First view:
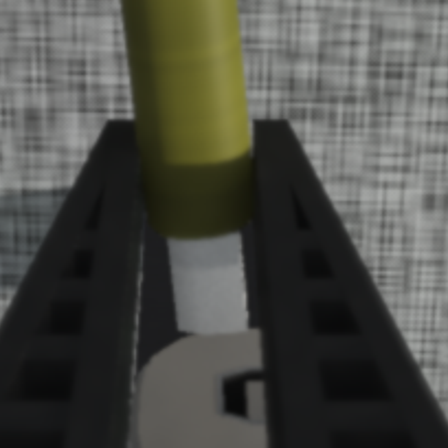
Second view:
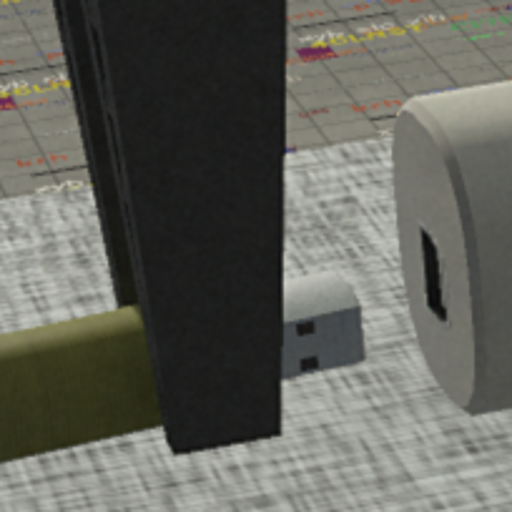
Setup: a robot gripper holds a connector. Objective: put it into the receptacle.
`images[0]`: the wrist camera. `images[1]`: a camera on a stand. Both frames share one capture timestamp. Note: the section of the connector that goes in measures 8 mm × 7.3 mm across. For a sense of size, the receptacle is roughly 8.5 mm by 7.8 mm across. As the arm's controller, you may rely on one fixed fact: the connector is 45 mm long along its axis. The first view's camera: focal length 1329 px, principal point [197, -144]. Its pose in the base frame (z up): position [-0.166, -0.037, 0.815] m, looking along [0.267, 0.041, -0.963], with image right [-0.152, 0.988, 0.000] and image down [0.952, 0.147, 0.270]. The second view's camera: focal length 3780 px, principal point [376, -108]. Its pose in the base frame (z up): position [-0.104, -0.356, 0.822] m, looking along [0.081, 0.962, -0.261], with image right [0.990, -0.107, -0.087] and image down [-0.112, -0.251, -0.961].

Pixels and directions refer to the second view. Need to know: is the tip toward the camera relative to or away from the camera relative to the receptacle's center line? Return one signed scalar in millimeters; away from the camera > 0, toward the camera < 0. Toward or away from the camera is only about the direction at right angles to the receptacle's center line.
-4.3

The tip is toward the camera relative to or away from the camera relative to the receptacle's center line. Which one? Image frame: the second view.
toward

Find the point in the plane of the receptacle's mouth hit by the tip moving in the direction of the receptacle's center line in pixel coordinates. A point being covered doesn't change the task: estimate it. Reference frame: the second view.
[449, 303]

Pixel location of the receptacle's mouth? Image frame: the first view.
[258, 394]

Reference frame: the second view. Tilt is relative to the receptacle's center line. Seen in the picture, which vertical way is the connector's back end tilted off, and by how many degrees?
Down, 2°

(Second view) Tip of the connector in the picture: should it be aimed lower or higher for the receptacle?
lower

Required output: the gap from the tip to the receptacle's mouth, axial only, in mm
9.7 mm

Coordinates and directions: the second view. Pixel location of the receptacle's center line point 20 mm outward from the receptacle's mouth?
[233, 315]

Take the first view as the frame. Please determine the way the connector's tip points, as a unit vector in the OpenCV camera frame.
[0.10, 0.96, 0.27]

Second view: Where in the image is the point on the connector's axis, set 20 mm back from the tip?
[149, 365]

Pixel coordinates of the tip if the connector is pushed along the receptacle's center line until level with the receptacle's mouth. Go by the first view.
[212, 390]

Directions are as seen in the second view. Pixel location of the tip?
[351, 320]

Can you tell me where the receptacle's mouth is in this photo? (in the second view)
[434, 278]

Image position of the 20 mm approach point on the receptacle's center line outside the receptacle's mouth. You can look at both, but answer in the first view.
[260, 231]

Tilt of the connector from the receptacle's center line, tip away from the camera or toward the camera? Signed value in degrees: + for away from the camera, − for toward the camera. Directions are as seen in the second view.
5

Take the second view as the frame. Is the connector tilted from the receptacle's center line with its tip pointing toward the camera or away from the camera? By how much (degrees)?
away, 5 degrees

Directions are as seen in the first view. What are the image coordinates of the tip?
[212, 312]

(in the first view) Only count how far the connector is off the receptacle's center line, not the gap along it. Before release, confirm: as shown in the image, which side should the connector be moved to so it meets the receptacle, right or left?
Right

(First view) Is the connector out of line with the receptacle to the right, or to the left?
left
